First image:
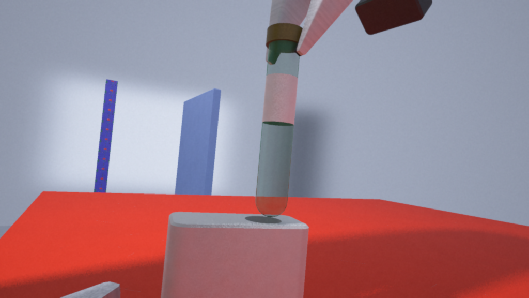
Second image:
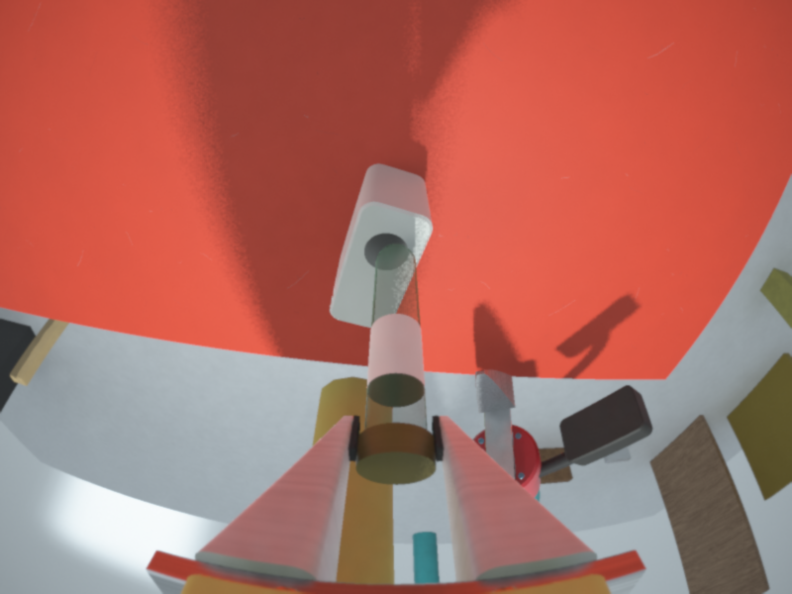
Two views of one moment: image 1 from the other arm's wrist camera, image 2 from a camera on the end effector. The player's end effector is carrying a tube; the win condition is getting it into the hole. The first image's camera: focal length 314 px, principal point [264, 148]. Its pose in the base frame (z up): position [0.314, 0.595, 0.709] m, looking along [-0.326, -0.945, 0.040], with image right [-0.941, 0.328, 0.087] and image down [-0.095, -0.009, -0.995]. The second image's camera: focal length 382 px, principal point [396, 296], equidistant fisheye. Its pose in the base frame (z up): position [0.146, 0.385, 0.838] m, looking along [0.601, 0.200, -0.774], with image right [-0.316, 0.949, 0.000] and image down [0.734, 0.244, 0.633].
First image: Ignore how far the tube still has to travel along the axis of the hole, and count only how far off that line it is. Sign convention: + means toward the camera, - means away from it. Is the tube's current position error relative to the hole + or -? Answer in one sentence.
The error is +.
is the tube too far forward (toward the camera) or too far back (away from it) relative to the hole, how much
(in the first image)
too far forward, 3.1 mm
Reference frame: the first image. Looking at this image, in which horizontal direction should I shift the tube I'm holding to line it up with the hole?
To the left.
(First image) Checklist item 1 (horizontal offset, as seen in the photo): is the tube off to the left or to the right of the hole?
Right
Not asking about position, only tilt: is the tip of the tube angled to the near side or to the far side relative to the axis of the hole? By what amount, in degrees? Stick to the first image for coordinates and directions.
0 degrees
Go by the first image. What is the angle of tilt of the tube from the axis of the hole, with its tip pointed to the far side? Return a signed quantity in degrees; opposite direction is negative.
0
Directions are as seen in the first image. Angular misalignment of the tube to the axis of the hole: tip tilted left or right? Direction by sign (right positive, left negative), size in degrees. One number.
0
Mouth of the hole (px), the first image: [263, 219]
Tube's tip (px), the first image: [270, 216]
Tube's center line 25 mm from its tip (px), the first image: [273, 175]
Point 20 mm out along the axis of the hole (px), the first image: [266, 186]
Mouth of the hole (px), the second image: [386, 252]
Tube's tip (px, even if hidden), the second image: [395, 253]
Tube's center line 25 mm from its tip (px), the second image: [395, 283]
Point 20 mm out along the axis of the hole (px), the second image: [385, 275]
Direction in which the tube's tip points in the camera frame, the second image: [0.00, -0.63, 0.77]
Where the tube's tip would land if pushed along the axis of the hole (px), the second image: [395, 250]
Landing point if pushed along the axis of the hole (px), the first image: [269, 221]
